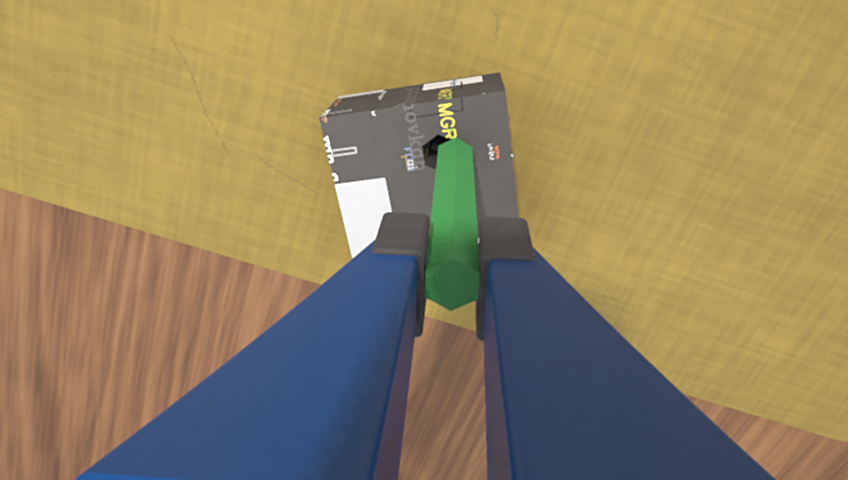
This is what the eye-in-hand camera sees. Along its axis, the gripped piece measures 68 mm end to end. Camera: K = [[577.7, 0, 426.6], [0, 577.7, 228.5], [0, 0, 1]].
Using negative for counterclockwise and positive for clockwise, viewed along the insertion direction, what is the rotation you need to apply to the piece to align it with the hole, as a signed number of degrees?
-10°
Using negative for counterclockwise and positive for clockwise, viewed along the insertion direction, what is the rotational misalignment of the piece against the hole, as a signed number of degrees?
+10°
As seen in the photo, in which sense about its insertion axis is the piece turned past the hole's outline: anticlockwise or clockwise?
clockwise
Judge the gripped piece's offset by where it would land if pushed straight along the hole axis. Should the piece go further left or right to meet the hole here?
left
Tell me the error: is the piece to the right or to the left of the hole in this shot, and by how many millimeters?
To the right, 4.0 millimeters
